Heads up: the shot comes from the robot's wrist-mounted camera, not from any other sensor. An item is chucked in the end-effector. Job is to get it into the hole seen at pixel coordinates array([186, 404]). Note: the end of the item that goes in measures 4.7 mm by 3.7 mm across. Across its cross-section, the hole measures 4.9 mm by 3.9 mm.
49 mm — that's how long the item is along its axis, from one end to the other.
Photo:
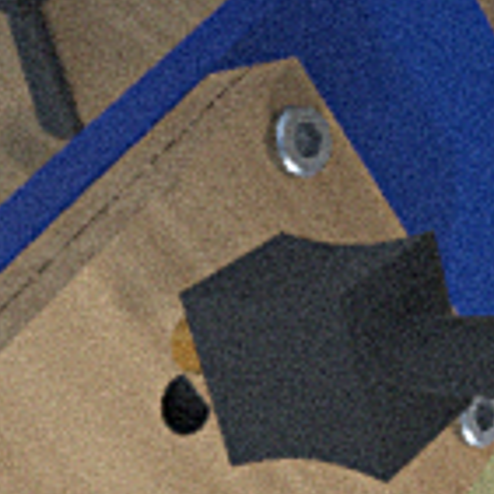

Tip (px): (191, 343)
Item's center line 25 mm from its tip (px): (459, 355)
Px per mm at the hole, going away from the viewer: 9.9
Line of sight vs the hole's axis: 36.2 degrees
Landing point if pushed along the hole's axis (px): (143, 343)
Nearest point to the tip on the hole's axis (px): (235, 407)

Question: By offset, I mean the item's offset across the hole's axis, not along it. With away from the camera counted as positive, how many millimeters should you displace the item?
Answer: 4.6 mm

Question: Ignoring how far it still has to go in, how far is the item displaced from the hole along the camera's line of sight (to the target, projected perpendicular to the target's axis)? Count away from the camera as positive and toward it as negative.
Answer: -4.6 mm

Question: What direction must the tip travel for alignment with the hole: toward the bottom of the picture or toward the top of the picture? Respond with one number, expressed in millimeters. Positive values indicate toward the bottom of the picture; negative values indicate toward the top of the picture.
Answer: 4.9

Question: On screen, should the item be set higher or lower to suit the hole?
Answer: lower

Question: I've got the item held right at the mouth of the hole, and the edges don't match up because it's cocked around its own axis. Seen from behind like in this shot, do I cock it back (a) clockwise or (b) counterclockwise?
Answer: b

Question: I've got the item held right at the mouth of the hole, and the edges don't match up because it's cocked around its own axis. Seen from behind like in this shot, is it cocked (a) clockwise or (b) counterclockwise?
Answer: a

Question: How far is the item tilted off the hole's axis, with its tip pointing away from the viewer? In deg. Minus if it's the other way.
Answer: -9.7

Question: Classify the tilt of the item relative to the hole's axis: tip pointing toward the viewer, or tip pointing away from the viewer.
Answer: Toward
